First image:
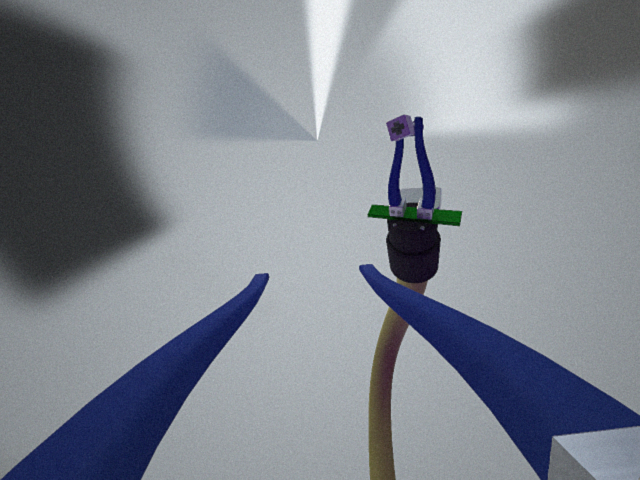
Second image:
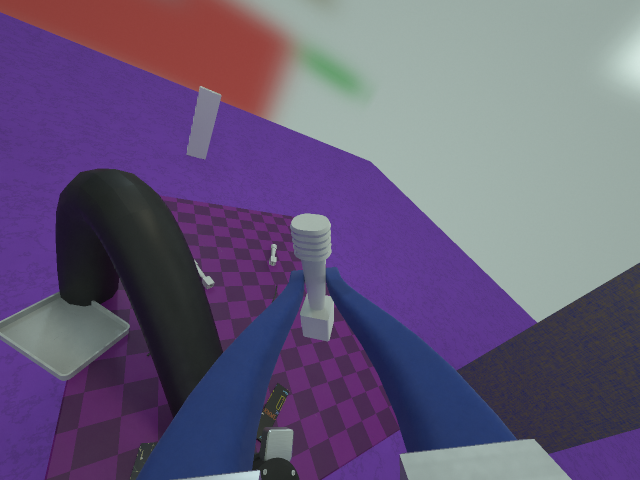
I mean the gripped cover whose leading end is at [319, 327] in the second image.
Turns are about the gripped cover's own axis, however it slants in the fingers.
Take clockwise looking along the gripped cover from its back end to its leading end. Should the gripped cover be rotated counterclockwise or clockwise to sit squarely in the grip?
Counterclockwise

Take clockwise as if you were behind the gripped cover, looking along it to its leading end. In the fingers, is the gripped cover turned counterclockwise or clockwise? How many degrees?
18° clockwise
